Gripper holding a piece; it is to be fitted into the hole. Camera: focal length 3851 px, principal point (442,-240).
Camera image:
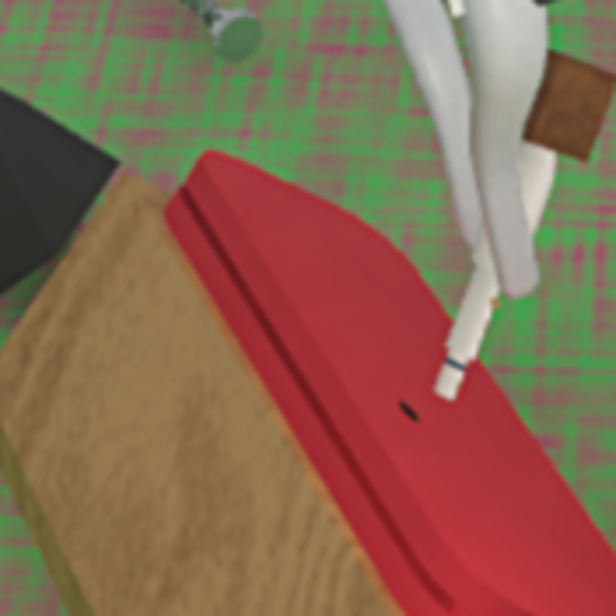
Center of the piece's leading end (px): (443,394)
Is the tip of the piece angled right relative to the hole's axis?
Yes
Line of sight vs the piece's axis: 83 deg
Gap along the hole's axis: 7.8 mm
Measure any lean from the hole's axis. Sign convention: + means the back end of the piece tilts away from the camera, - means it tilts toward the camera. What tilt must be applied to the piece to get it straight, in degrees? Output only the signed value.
-9
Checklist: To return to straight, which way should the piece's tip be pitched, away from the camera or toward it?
The tip should be pitched 9° away from the camera.
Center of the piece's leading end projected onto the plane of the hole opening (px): (411,440)
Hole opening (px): (409,411)
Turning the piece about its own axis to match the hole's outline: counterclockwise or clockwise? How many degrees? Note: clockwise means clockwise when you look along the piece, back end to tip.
Can't tell exactly from this view: probably between 12 deg clockwise and 42 deg counterclockwise. A closer look or another angle would help.
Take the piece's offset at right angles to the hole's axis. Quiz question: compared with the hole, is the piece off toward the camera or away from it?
Toward it
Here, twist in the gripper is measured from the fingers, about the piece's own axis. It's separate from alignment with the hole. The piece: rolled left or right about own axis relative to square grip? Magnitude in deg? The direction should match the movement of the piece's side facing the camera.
Unclear from this view: somewhere between 23 deg left and 31 deg right. A closer look or another angle would help.
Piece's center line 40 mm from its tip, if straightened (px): (613,157)
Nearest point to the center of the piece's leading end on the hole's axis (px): (441,366)
